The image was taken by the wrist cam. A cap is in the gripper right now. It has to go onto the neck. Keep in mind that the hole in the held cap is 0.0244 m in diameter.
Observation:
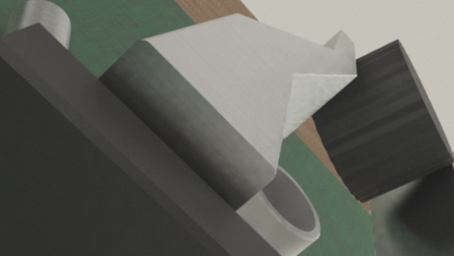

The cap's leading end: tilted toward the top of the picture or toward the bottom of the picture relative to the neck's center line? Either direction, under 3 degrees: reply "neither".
Up

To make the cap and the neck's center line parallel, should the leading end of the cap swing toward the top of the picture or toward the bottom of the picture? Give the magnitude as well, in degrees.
15 degrees down

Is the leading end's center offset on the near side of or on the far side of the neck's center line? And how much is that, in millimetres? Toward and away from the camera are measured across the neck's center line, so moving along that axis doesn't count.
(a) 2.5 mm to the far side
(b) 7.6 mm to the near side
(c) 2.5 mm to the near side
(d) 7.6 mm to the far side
d

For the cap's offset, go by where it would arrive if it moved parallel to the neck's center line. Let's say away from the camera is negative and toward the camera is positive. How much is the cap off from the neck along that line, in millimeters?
-7.6 mm

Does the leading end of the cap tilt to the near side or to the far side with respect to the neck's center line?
Near side

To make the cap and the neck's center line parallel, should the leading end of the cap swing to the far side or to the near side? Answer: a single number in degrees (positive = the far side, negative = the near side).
3

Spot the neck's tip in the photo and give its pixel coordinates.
[286, 196]

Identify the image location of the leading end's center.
[337, 142]

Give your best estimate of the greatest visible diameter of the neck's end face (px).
101

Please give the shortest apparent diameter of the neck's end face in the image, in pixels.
37

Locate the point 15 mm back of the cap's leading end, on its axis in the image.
[396, 114]

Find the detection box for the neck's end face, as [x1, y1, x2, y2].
[249, 156, 320, 237]

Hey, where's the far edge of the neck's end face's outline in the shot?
[298, 184]

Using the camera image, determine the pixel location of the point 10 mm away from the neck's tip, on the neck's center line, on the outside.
[319, 168]

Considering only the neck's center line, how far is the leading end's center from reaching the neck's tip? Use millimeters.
14.9 mm

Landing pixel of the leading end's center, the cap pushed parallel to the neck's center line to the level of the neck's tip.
[289, 181]

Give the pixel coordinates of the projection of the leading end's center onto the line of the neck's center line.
[335, 154]

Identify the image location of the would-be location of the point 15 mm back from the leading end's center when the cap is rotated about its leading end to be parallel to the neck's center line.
[386, 100]
